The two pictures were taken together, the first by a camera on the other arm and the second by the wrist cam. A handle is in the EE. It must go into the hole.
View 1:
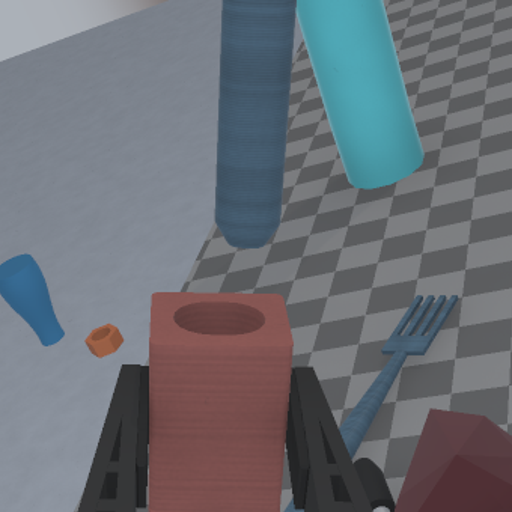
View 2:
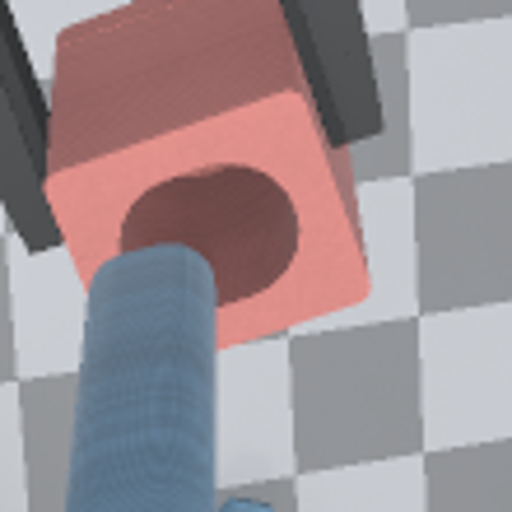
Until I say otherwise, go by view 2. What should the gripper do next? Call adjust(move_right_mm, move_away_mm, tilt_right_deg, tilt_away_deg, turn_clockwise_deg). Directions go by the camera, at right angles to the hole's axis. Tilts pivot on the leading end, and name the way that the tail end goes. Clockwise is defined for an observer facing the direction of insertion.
adjust(5.2, 3.6, 1, 4, -6)
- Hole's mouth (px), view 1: (219, 317)
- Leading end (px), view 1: (246, 242)
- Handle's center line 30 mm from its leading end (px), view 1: (255, 68)
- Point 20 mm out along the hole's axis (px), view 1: (223, 215)
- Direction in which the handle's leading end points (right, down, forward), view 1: [-0.02, 0.84, 0.54]
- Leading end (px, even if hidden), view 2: (152, 277)
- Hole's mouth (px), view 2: (208, 238)
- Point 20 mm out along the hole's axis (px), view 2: (213, 325)
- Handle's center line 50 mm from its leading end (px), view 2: (140, 497)
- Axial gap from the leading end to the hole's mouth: 17.1 mm
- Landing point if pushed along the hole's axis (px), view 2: (152, 205)
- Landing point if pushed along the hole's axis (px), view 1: (241, 330)
